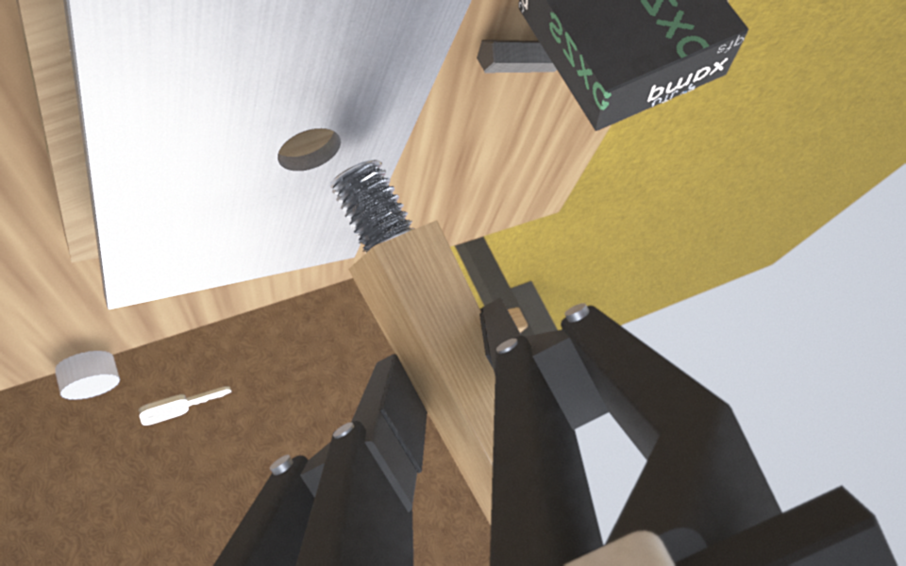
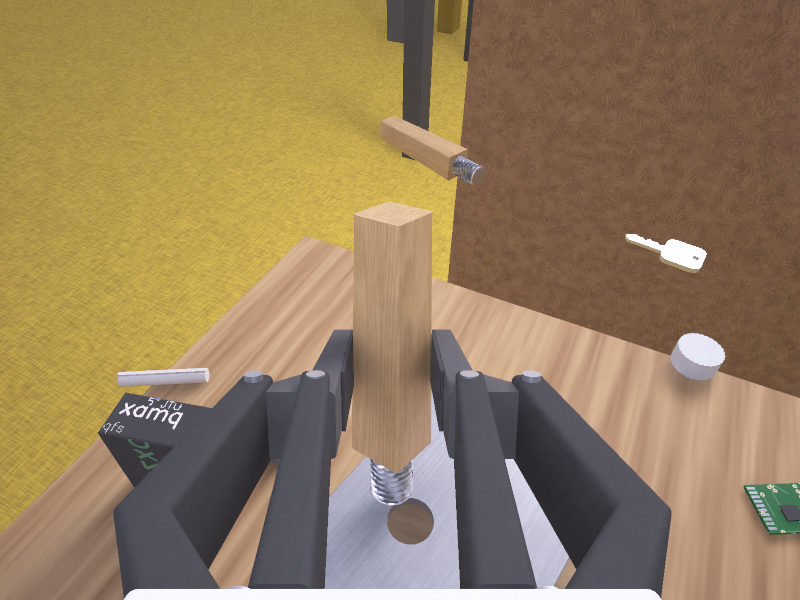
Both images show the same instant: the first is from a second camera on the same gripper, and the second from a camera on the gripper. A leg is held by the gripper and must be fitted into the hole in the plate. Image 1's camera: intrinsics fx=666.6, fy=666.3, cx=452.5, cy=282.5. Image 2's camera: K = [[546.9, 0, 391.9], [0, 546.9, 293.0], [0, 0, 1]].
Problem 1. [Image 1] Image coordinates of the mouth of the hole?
(309, 150)

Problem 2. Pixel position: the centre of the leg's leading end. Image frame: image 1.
(354, 172)

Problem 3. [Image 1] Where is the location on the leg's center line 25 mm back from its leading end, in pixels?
(396, 254)

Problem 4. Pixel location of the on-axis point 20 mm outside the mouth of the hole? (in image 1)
(336, 211)

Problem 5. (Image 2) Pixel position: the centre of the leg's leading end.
(391, 490)

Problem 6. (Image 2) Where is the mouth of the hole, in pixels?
(410, 520)

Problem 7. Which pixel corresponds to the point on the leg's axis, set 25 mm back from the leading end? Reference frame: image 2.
(391, 437)

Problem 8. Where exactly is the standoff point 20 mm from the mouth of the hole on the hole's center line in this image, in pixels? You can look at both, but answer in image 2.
(411, 495)

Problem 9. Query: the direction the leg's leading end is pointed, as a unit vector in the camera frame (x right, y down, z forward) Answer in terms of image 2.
[-0.01, 0.90, 0.44]

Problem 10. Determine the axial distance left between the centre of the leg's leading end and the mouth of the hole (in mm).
8

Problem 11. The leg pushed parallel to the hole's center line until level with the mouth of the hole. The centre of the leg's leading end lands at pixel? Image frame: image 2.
(391, 499)

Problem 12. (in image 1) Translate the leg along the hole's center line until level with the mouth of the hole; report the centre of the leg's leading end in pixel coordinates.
(344, 150)

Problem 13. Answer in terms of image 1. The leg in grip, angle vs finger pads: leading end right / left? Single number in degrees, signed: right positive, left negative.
0

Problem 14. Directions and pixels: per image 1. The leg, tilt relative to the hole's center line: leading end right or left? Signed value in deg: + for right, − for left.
-3

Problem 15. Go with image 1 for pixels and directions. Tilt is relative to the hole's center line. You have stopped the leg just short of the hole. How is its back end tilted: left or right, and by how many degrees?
Right, 3°

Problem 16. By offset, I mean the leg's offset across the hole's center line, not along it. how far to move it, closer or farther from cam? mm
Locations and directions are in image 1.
closer, 6 mm

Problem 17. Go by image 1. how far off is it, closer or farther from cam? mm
farther, 6 mm

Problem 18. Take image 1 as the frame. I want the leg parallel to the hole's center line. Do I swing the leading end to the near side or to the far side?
Far side

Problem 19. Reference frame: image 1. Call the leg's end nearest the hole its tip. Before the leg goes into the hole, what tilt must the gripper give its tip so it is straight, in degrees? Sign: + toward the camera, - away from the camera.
-17°

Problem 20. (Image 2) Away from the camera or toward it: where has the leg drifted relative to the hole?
Away from it

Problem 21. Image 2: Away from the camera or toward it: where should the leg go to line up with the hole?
Toward it
